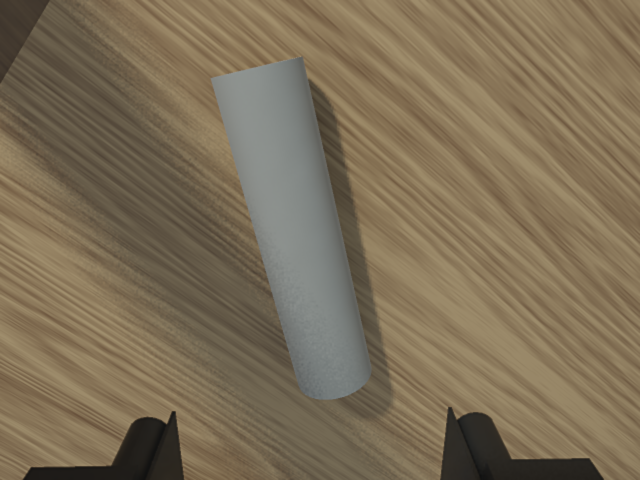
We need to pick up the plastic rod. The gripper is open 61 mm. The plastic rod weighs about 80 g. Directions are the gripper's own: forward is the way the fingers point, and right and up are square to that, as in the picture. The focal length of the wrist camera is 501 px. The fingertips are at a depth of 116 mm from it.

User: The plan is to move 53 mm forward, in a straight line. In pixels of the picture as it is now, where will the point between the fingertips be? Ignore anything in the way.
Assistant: [311, 331]

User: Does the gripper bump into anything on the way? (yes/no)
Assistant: no
